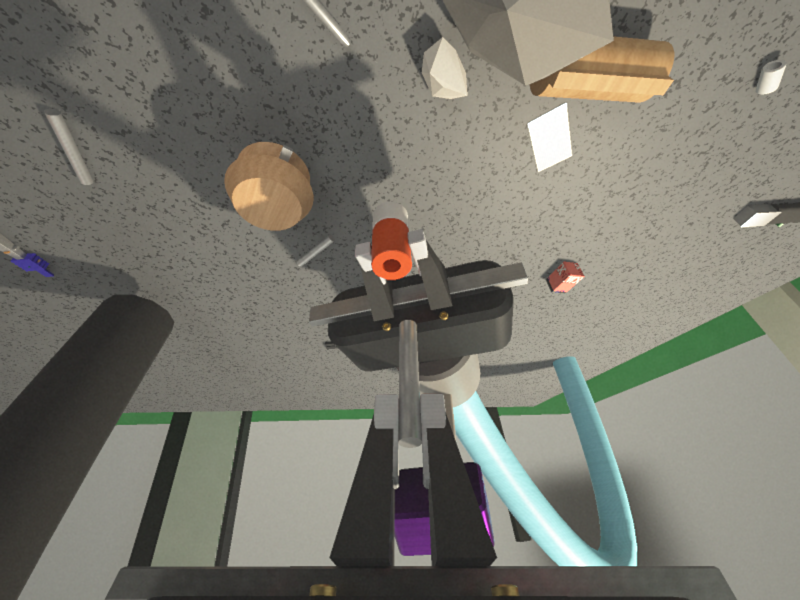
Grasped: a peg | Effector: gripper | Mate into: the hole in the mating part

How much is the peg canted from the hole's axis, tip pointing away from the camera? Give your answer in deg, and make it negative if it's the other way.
+8

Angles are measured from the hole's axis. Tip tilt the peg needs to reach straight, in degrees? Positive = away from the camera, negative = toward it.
-8°

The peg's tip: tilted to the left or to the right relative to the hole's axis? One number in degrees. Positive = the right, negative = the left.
+2

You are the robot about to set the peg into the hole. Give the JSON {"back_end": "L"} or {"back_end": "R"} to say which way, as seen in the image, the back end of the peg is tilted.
{"back_end": "L"}

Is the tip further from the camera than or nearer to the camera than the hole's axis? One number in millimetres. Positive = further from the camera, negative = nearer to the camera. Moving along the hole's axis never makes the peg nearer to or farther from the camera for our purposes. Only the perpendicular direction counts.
+6.4

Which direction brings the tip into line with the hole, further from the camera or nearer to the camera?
Nearer
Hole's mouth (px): (391, 266)
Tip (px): (407, 325)
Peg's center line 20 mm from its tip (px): (408, 364)
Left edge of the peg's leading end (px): (399, 326)
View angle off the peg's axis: 46°
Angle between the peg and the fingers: 0°
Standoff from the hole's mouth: 30.0 mm
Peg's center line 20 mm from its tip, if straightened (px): (410, 368)
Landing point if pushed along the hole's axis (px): (404, 275)
